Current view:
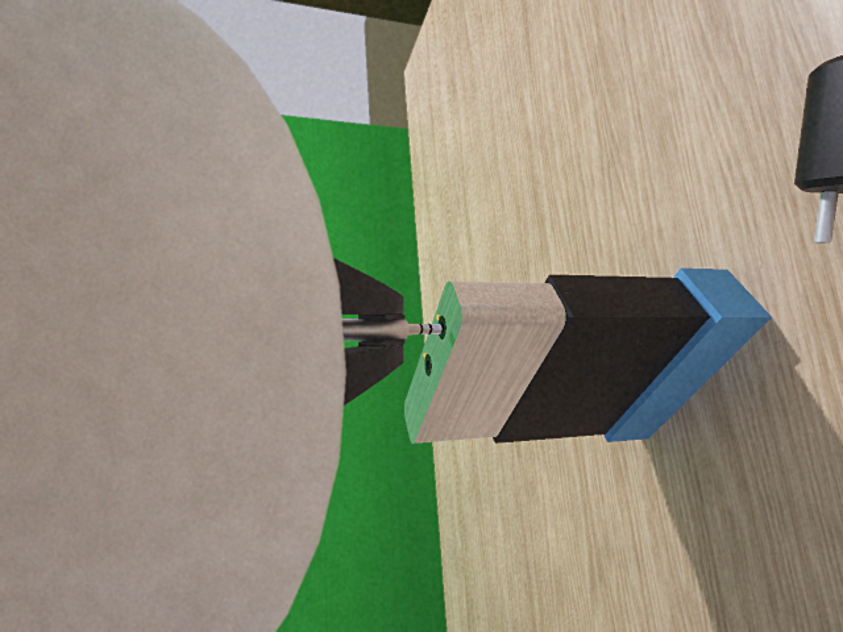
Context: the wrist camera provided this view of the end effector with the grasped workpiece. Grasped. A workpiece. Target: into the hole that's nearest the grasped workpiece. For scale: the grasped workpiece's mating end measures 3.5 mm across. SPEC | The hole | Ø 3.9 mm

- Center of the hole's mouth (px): [441, 327]
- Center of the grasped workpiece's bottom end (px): [439, 328]
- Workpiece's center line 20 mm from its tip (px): [386, 329]
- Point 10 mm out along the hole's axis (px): [414, 327]
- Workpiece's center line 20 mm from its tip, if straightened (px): [380, 329]
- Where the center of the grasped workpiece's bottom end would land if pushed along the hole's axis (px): [449, 328]
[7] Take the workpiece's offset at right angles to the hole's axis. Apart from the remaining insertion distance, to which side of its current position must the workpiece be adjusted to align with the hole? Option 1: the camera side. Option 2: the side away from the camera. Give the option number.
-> 2
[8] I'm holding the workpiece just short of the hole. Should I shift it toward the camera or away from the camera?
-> I should shift it away from the camera.
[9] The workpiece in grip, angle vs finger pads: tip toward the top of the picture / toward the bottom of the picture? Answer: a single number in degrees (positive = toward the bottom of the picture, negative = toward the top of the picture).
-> 0
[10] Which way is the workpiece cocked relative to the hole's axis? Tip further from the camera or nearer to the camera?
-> Further
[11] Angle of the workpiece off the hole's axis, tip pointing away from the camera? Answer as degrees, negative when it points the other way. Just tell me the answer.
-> +16
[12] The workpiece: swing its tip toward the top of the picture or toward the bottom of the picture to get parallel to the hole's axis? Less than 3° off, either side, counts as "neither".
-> neither
